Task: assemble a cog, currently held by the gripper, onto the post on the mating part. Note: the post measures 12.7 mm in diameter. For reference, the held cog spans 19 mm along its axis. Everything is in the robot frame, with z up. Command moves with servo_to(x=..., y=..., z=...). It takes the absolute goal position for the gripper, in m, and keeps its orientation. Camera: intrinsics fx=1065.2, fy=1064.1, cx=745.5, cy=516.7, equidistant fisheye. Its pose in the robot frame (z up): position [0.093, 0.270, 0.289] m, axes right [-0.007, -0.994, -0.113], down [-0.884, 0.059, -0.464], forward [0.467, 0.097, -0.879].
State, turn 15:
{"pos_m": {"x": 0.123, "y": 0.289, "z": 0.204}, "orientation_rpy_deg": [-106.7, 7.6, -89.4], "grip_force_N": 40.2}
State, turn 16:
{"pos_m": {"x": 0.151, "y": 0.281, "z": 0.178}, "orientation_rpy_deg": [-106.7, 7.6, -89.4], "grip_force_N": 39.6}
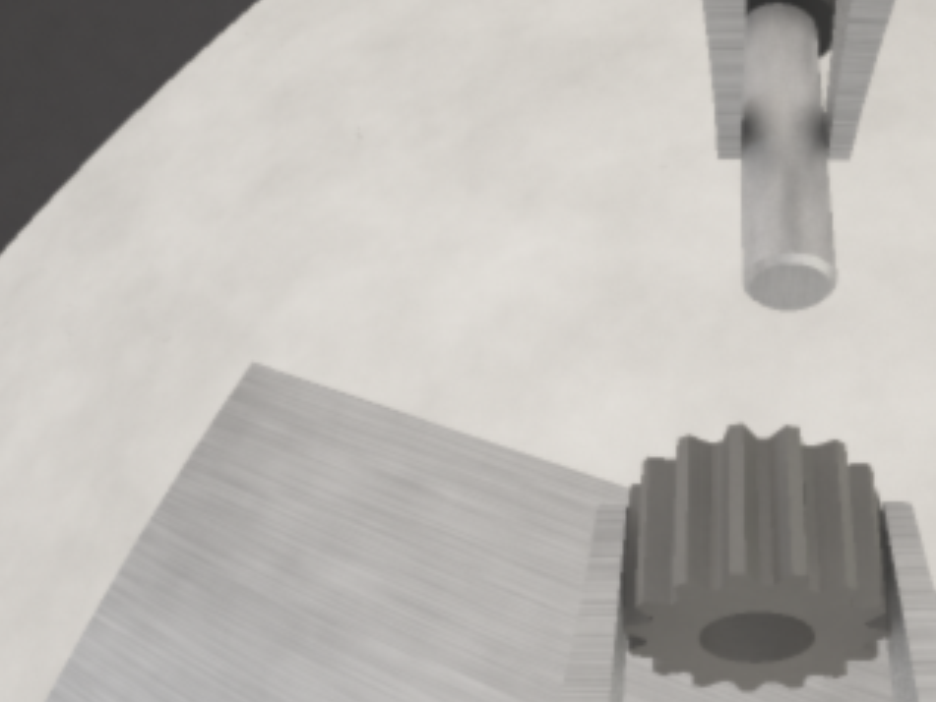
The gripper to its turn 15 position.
servo_to(x=0.123, y=0.289, z=0.204)
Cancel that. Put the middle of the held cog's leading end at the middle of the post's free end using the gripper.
servo_to(x=0.181, y=0.276, z=0.180)
